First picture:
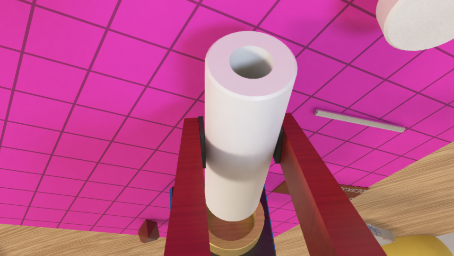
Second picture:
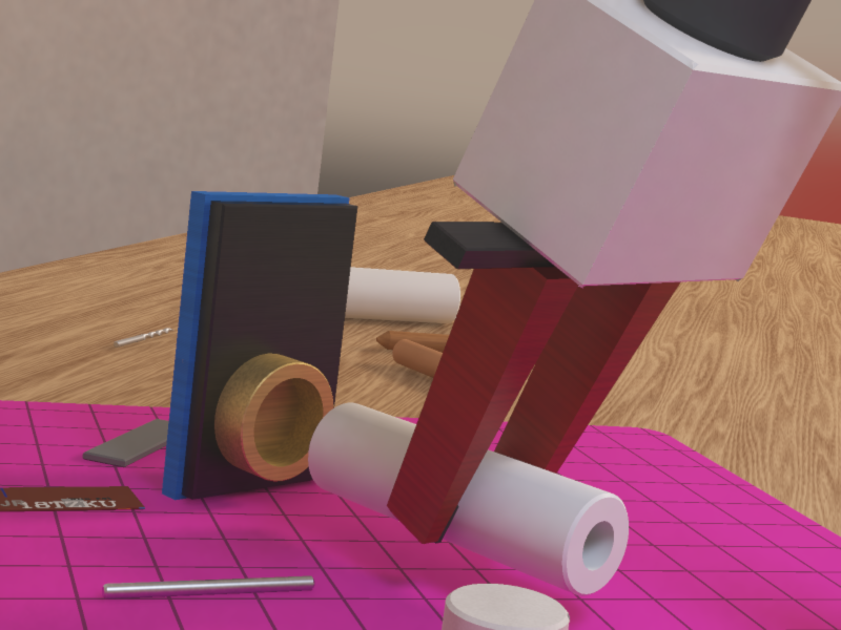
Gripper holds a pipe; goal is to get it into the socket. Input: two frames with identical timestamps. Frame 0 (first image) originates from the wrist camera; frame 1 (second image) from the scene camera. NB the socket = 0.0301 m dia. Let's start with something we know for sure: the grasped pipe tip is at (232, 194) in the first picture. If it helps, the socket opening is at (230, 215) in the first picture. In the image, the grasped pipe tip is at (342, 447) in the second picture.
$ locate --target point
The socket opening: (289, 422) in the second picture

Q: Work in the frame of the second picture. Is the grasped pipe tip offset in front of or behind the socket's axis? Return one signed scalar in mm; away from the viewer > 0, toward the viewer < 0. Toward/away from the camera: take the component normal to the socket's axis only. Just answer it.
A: 0.7
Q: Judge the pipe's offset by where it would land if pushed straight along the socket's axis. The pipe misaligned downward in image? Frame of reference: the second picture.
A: Yes
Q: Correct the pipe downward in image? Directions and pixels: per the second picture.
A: No
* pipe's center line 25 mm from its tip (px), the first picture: (235, 173)
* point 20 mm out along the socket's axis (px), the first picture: (232, 201)
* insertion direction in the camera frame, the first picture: [-0.05, 0.55, 0.83]
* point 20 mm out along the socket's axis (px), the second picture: (330, 438)
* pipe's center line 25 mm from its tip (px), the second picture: (398, 468)
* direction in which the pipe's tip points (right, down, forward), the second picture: [-0.72, -0.20, 0.67]
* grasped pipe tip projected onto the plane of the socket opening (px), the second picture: (289, 426)
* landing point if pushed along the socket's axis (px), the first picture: (229, 212)
